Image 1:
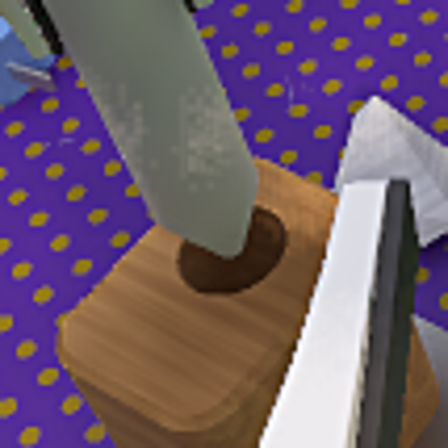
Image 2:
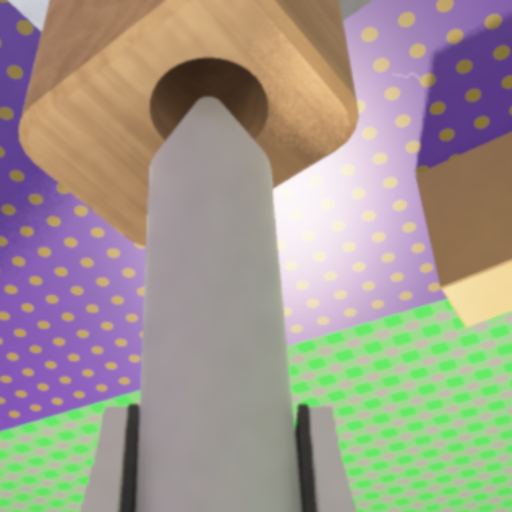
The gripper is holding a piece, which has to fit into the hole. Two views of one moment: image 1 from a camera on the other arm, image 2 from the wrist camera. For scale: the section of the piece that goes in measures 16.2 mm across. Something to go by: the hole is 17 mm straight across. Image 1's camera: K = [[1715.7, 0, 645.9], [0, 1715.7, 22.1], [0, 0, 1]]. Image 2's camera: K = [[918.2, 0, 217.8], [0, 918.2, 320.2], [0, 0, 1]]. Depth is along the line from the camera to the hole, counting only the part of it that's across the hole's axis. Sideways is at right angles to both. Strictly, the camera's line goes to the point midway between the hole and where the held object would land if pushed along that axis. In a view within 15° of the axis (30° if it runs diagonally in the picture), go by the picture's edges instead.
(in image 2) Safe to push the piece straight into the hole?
No. Swing the piece's back end 2° toward the camera, pivoting on its leading end. Then slide it straight in.
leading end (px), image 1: (230,246)
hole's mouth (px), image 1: (231,249)
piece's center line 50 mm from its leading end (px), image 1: (127,27)
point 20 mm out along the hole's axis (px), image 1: (190,166)
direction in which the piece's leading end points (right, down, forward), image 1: [0.09, 0.67, 0.74]
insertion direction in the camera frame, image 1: [0.12, 0.69, 0.71]
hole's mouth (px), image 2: (209,109)
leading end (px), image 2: (208,108)
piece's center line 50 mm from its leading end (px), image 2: (215,397)
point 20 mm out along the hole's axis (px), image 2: (207,202)
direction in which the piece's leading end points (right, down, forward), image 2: [-0.02, -0.77, 0.64]
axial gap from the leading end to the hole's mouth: 0.2 mm
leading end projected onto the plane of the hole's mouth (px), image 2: (208,107)
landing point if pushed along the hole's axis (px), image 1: (231,247)
